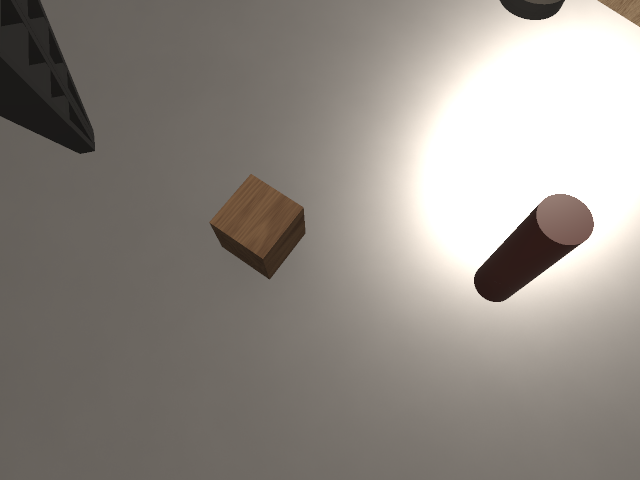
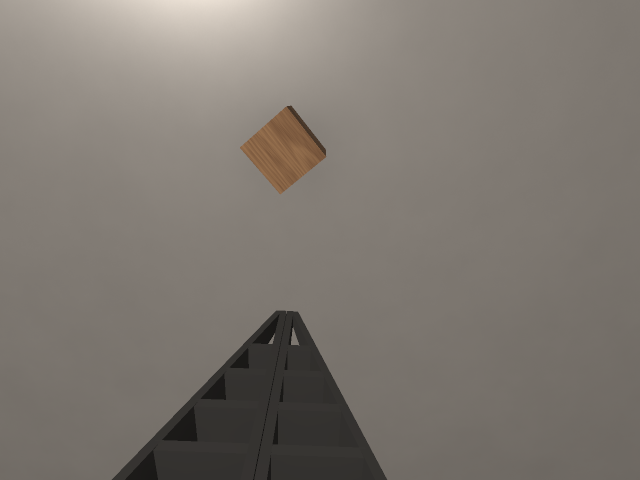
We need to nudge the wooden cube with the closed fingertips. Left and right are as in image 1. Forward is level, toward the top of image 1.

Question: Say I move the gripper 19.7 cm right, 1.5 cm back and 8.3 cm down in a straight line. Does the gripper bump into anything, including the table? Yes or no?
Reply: Yes
